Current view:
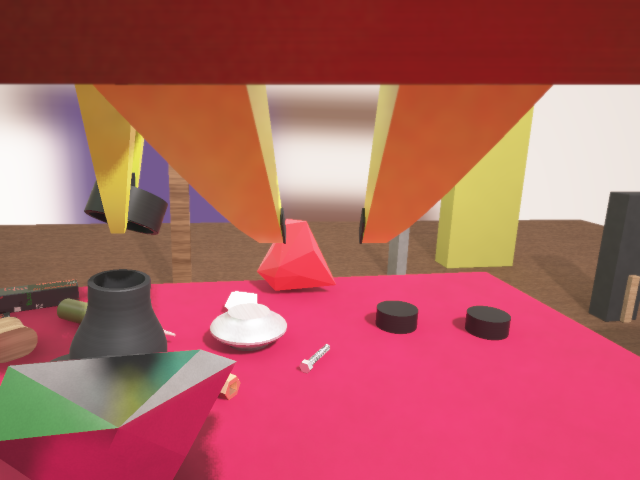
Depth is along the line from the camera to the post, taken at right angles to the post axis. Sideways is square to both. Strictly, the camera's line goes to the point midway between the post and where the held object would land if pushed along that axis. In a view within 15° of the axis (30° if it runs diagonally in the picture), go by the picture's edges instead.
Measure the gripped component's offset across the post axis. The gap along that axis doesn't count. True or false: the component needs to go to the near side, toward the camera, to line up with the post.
False
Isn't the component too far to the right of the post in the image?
Yes
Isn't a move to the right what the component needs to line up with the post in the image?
No
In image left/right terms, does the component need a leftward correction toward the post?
Yes
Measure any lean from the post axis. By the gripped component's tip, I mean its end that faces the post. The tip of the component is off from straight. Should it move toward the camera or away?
away
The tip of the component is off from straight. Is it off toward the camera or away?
toward
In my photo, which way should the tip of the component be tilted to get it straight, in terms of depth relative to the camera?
Away from the camera
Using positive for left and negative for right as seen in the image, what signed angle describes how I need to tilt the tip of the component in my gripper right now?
-18°
